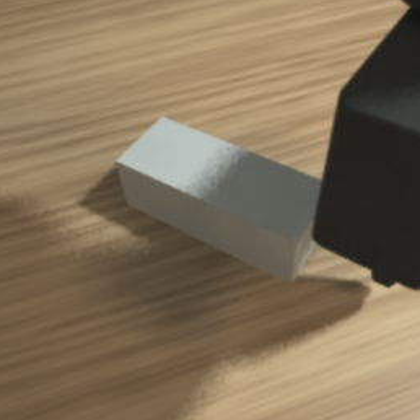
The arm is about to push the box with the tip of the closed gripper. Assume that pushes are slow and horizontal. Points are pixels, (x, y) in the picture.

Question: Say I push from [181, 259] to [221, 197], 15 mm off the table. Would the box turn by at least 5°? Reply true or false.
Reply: false
